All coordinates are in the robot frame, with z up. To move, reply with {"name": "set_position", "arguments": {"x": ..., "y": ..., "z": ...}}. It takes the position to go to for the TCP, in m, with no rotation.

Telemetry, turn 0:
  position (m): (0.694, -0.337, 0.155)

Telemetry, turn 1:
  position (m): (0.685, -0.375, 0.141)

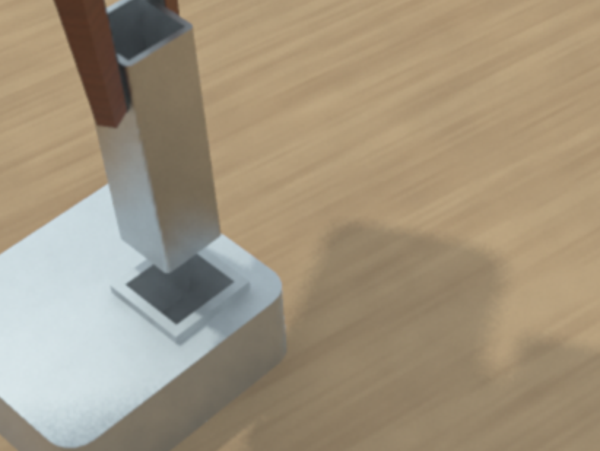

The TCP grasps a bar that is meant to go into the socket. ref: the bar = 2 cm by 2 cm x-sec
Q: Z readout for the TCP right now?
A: 0.141 m
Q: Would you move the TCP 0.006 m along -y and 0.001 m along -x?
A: {"name": "set_position", "arguments": {"x": 0.684, "y": -0.381, "z": 0.141}}
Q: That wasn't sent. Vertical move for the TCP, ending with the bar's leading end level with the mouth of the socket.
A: {"name": "set_position", "arguments": {"x": 0.685, "y": -0.375, "z": 0.131}}
